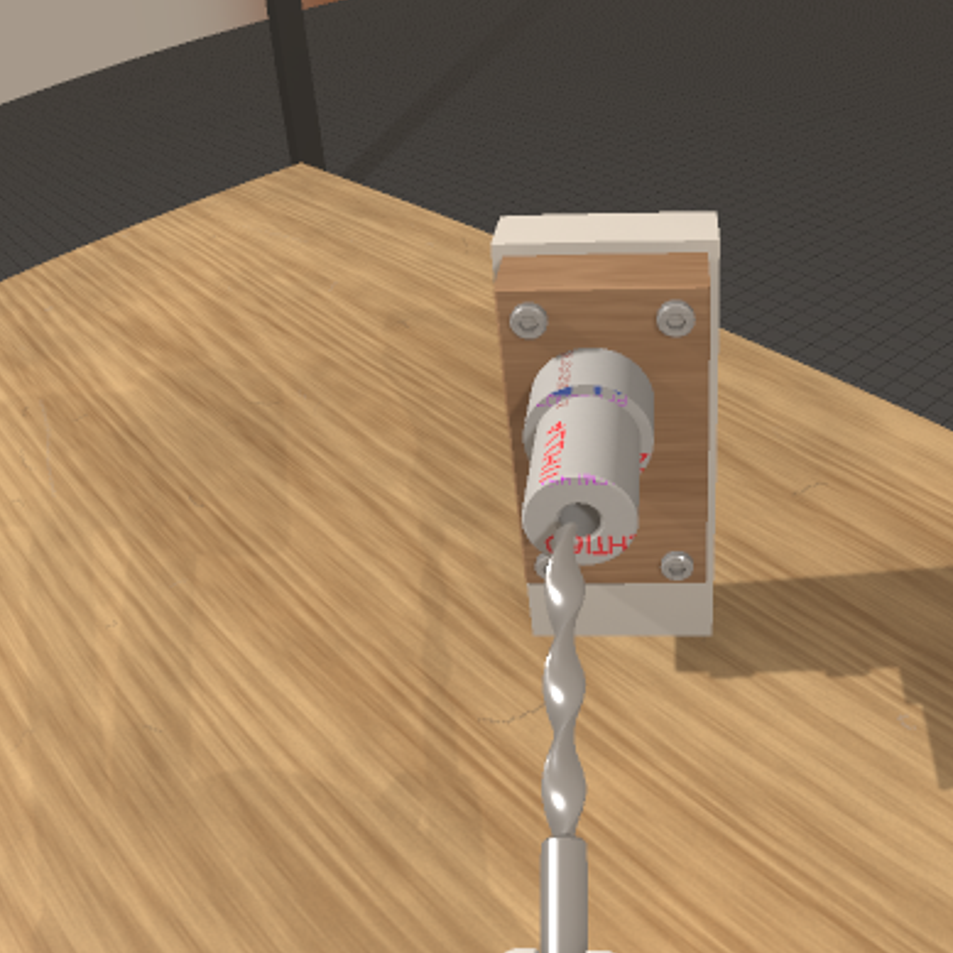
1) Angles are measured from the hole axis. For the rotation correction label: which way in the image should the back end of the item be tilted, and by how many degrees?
Left, 5°
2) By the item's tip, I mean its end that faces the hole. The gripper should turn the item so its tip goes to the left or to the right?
So the tip goes to the right.
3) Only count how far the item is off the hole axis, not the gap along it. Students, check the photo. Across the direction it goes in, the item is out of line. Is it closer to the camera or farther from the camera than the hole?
Closer
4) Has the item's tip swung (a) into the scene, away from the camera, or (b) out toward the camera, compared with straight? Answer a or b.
b
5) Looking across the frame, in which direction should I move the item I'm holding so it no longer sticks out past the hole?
To the right.
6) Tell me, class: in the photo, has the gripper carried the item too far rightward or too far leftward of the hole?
It has carried it too far leftward.
